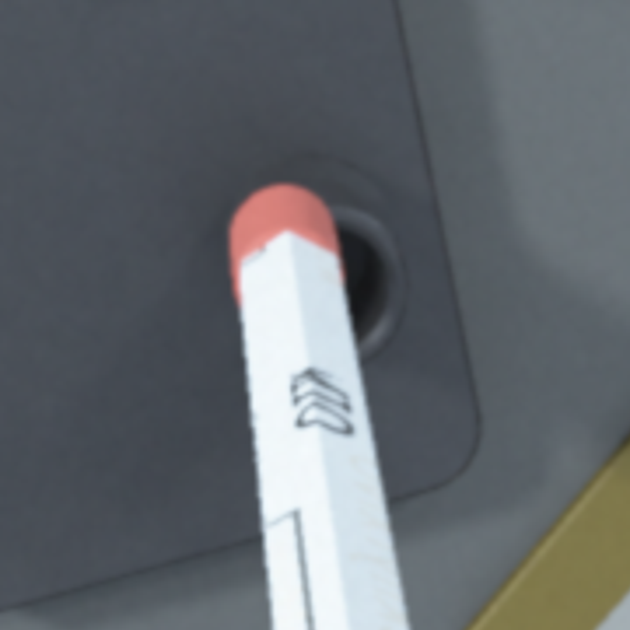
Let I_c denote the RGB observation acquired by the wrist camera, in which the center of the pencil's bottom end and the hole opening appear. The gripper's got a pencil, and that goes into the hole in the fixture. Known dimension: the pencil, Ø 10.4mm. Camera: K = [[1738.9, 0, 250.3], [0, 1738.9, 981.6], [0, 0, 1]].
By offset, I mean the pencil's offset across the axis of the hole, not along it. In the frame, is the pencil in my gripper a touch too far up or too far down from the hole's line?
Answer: up
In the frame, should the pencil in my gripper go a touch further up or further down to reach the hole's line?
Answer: down
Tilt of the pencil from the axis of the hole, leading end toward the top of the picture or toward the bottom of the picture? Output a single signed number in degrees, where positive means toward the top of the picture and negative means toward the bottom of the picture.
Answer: 15
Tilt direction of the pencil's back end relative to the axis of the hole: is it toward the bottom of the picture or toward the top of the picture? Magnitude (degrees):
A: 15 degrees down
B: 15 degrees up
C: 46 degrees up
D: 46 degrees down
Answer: A
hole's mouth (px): (331, 292)
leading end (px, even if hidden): (281, 235)
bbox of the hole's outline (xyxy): [272, 229, 389, 353]
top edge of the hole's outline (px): (332, 228)
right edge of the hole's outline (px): (389, 291)
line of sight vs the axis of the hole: 10 degrees
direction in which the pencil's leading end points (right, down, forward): [-0.05, -0.72, 0.70]
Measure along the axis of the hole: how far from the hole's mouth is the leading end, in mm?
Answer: Can't tell exactly from nearly end-on: roughly 0 to 16 mm. A look from the side would settle it.
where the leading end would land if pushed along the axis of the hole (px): (276, 222)
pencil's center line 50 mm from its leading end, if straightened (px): (319, 330)
